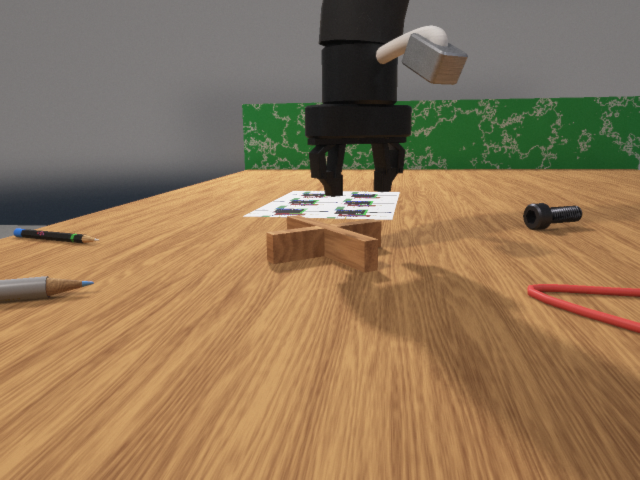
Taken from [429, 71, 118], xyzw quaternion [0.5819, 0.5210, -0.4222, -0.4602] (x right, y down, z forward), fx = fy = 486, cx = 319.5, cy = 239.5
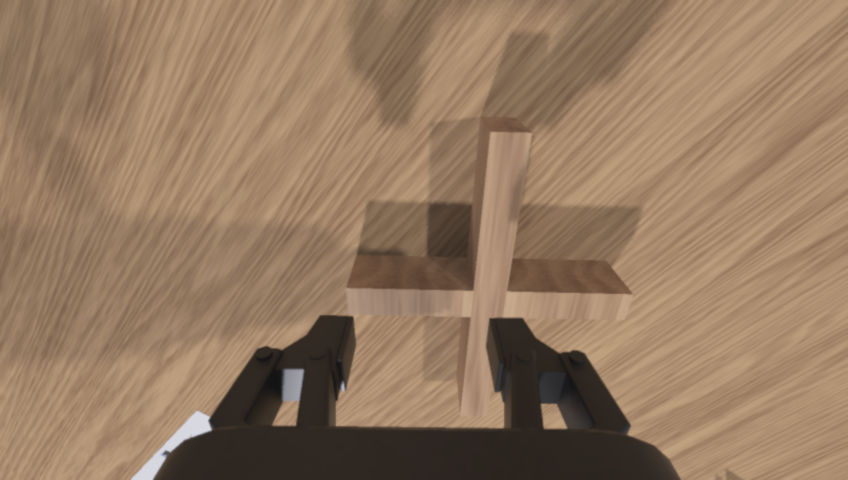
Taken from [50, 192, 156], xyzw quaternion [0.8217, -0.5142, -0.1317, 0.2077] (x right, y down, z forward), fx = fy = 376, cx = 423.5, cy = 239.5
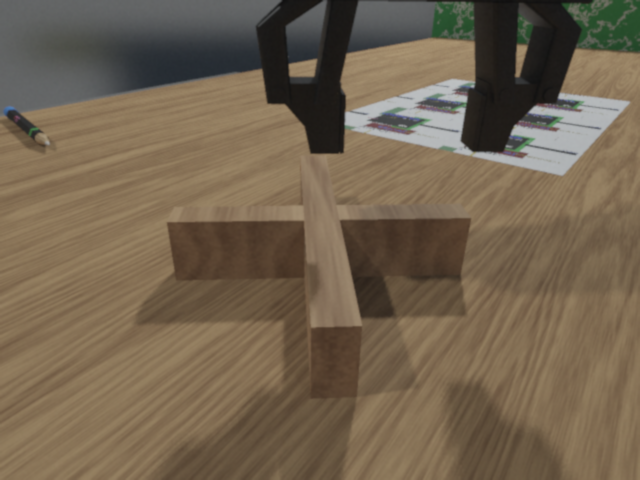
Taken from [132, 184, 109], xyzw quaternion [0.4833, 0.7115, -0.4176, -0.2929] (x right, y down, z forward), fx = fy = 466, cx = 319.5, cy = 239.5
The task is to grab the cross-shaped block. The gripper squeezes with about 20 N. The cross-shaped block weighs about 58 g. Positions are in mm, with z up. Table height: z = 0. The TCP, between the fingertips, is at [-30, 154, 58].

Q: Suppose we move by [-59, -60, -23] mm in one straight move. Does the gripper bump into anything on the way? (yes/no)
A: no
